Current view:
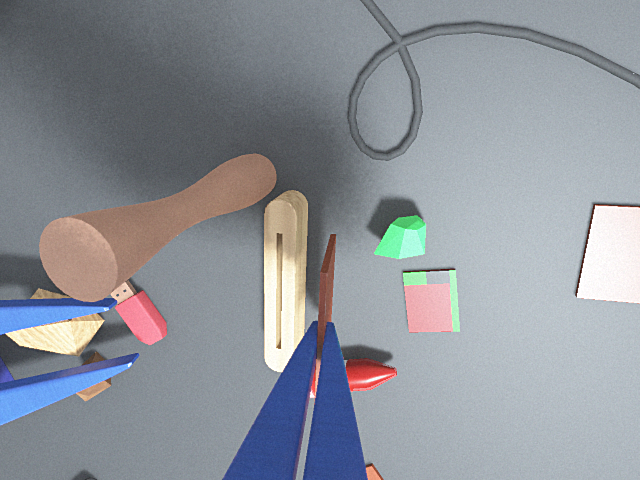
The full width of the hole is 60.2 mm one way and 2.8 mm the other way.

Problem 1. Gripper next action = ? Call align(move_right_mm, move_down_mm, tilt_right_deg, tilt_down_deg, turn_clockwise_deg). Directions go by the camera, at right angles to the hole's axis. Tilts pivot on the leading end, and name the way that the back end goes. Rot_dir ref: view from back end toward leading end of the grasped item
align(-25.9, 3.9, -8, 0, 0)
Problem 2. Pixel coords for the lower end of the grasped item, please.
[329, 298]
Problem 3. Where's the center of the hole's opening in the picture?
[279, 293]
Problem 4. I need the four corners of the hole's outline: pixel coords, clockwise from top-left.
[276, 232], [282, 233], [281, 349], [275, 348]
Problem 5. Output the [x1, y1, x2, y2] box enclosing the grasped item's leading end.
[324, 234, 336, 356]
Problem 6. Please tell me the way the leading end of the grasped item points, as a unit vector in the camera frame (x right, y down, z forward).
[0.11, -0.32, 0.94]
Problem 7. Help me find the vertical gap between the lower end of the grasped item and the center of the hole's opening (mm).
6 mm
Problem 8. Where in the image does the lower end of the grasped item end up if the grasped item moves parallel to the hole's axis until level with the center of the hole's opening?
[333, 292]
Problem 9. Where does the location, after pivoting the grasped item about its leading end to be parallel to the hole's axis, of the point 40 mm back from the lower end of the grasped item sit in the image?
[305, 347]
